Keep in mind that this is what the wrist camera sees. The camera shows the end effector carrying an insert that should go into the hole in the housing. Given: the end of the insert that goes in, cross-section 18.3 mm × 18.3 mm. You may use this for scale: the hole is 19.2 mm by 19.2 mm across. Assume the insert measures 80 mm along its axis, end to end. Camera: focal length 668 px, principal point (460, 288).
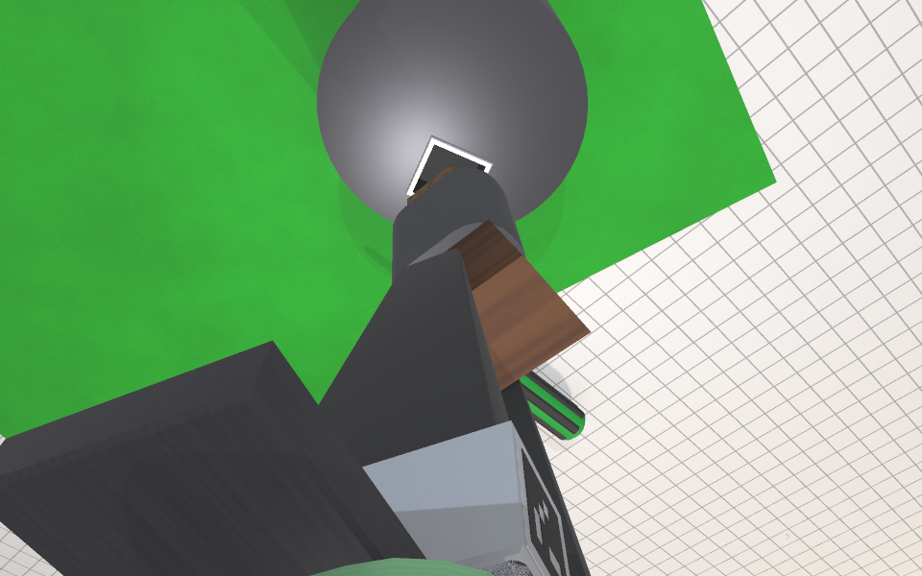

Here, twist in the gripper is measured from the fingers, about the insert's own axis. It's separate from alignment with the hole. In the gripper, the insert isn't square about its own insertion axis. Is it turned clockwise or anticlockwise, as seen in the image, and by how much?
anticlockwise, 16°
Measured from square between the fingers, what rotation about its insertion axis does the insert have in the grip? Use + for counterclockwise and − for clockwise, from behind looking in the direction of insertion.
16°
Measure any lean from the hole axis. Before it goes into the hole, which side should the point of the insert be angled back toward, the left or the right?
It should be angled back toward the right.
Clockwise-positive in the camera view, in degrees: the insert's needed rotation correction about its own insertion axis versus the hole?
-27°
